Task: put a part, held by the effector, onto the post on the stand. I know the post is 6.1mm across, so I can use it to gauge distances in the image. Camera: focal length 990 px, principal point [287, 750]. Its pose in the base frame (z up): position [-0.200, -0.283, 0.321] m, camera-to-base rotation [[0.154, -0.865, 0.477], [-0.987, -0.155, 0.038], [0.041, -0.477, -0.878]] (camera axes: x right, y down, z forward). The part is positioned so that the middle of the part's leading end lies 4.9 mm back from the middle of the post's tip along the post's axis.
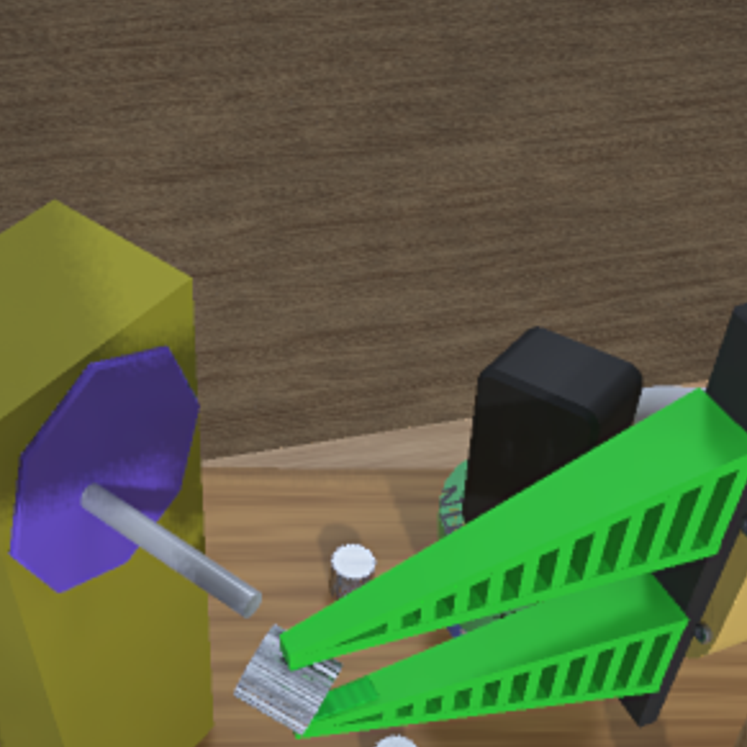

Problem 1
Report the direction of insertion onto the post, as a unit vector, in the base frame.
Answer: [0.49, 0.87, 0.00]

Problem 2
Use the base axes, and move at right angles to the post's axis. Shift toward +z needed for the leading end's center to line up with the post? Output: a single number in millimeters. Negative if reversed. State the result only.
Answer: 9.1

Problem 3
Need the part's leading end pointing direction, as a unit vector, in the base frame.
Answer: [0.30, 0.93, 0.21]

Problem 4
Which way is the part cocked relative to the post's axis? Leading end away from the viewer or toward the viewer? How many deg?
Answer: 16.3° toward

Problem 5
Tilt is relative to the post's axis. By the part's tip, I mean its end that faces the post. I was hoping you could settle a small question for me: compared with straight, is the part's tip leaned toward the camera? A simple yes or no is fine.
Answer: Yes

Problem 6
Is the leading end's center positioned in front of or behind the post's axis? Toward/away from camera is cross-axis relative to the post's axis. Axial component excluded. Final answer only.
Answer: behind

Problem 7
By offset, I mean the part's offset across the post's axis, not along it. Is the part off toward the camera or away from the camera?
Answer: away from the camera

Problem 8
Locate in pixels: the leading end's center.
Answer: [254, 659]

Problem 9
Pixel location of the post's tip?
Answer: [252, 605]

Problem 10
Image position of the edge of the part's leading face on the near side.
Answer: [251, 658]

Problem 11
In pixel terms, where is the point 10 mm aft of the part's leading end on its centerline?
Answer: [294, 683]

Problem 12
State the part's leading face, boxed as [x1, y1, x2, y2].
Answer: [234, 626, 273, 692]

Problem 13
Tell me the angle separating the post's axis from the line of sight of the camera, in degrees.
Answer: 68.0

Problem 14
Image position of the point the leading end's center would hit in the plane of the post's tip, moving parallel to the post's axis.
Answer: [236, 647]

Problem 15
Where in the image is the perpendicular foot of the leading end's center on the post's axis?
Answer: [271, 618]
